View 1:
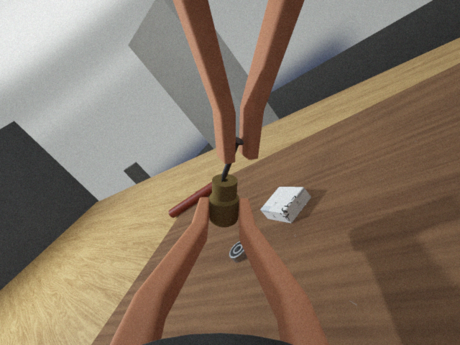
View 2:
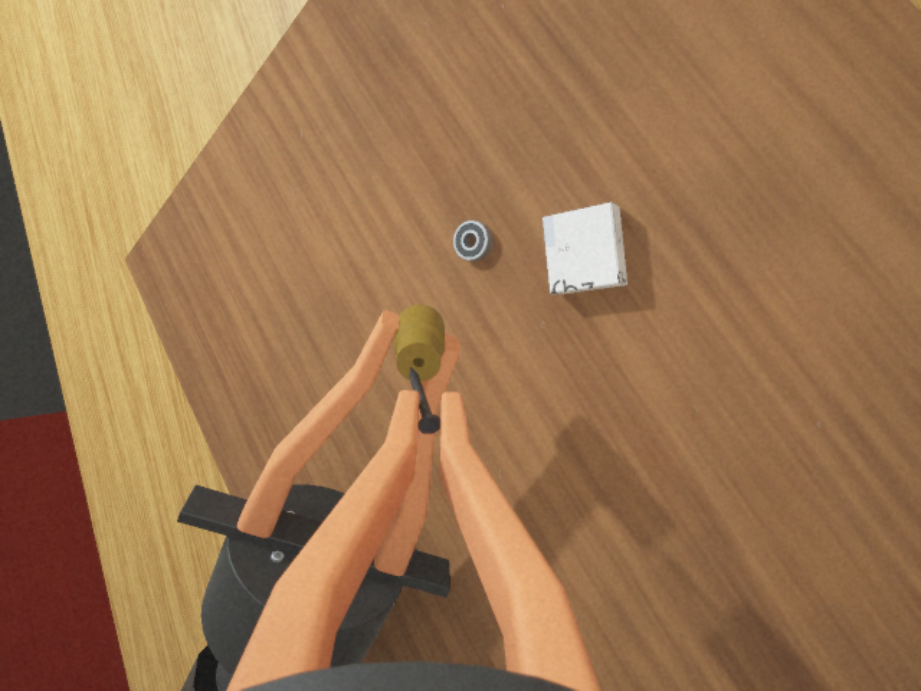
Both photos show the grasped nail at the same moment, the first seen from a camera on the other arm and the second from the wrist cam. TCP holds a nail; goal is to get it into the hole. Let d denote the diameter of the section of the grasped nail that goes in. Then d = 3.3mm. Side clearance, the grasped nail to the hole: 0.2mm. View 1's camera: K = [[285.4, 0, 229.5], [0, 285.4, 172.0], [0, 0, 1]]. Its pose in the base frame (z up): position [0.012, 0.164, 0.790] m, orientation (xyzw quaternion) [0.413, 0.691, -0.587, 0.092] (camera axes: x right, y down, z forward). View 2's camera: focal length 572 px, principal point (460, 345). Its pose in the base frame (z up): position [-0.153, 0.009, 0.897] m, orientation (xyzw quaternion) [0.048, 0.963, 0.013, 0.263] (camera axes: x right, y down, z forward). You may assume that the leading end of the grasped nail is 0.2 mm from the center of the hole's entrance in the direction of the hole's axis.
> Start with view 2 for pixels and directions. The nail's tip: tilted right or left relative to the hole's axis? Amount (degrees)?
left, 14°
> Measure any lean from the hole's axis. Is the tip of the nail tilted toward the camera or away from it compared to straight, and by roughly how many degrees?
Toward the camera, 8°
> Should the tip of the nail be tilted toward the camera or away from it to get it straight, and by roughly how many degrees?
Away from the camera, 8°
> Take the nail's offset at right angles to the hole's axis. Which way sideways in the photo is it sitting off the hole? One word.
left
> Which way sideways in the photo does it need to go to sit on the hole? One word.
right
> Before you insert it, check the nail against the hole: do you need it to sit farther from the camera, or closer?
Closer
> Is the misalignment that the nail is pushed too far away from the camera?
Yes
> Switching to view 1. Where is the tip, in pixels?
(221, 181)
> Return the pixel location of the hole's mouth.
(224, 180)
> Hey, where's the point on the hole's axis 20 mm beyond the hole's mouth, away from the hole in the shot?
(225, 148)
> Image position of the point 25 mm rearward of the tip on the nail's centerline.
(235, 145)
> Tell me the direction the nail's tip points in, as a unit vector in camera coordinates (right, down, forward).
[-0.31, 0.81, 0.50]
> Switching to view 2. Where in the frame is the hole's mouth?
(418, 362)
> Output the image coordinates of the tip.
(410, 367)
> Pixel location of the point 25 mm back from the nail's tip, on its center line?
(428, 418)
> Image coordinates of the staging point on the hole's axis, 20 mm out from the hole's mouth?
(417, 395)
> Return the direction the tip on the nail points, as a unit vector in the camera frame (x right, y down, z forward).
[-0.27, -0.59, 0.76]
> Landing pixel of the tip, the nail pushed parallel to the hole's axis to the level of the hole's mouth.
(410, 367)
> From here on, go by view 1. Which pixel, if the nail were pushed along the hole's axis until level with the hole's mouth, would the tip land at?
(221, 182)
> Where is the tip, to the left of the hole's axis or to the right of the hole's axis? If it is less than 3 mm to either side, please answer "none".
none
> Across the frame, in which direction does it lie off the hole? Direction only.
left
